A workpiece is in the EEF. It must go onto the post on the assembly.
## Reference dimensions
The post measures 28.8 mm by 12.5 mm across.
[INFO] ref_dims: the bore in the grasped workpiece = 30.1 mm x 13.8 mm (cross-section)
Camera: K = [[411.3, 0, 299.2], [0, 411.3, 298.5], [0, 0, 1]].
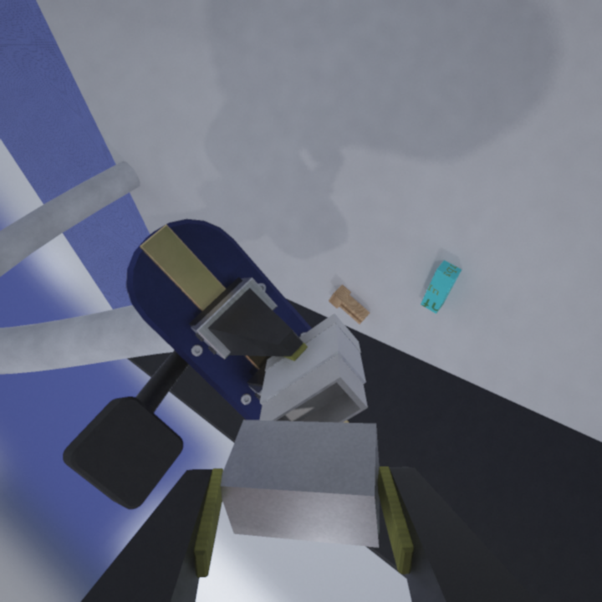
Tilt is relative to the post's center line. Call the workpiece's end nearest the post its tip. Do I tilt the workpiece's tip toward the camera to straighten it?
No.
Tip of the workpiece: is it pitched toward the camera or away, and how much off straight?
Toward, 6.0°
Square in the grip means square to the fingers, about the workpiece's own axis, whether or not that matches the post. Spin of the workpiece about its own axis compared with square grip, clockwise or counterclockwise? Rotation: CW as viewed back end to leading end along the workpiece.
Counterclockwise
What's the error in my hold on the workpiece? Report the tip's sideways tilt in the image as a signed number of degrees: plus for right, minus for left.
8.3°
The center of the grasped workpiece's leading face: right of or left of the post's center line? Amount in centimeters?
Right, 0.01 cm
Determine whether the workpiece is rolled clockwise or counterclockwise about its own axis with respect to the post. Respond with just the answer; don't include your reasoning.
Clockwise
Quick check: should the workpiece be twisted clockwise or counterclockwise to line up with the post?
counterclockwise
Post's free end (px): (311, 418)
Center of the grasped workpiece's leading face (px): (311, 445)
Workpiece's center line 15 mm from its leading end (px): (301, 497)
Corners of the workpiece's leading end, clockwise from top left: (243, 419), (376, 422), (379, 471), (256, 464)
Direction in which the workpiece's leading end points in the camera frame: [0.18, -0.48, 0.86]
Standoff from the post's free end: 1.00 cm
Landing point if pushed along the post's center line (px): (312, 419)
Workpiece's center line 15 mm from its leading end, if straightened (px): (311, 493)
